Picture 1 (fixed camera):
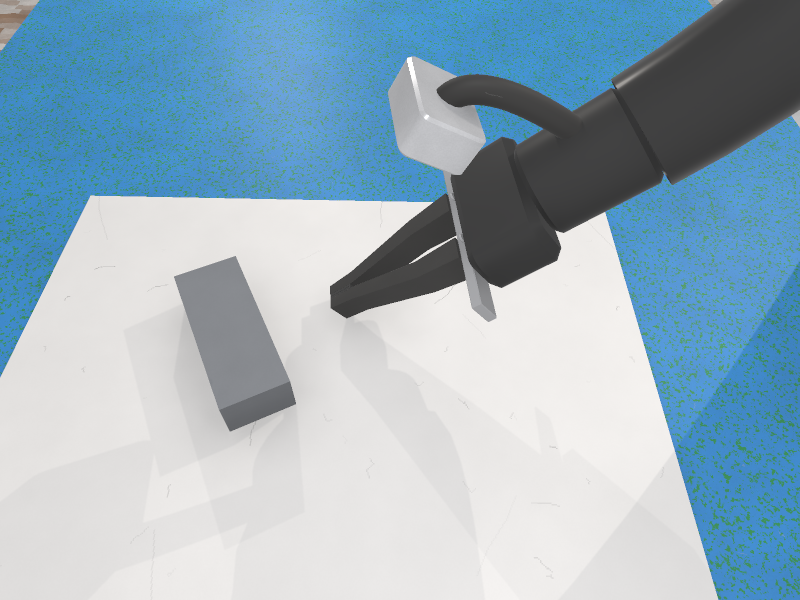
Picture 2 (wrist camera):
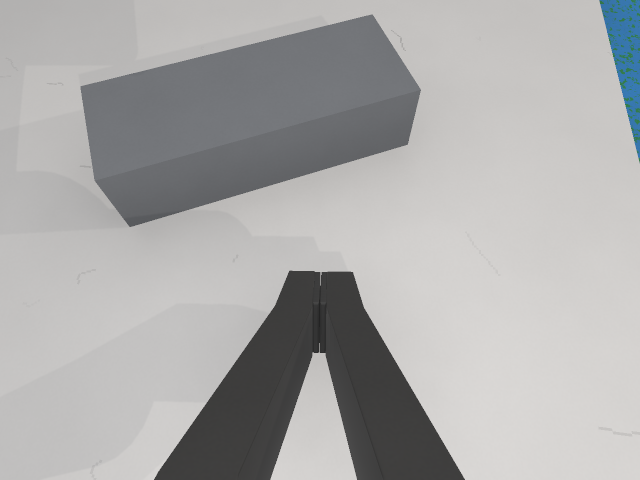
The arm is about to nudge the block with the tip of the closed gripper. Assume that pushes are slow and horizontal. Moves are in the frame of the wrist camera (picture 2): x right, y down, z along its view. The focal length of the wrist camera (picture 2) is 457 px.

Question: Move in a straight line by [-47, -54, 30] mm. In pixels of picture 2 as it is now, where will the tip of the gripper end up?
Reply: [190, 136]

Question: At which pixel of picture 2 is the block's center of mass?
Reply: [254, 117]

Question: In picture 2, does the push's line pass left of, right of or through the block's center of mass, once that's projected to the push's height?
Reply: Left of it

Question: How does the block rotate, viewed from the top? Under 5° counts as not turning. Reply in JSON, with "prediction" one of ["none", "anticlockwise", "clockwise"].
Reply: {"prediction": "clockwise"}
